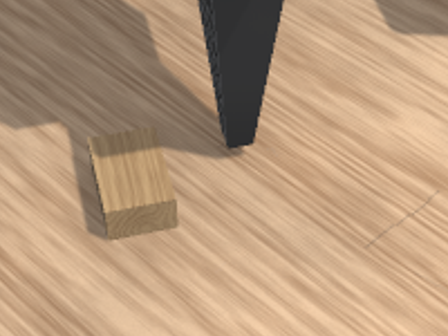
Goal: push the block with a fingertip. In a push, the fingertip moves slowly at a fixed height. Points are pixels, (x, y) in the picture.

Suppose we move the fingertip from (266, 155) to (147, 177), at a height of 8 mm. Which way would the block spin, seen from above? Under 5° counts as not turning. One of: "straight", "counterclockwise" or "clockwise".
straight

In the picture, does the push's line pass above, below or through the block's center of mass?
Through it

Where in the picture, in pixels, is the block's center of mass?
(132, 182)

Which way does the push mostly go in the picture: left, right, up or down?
left
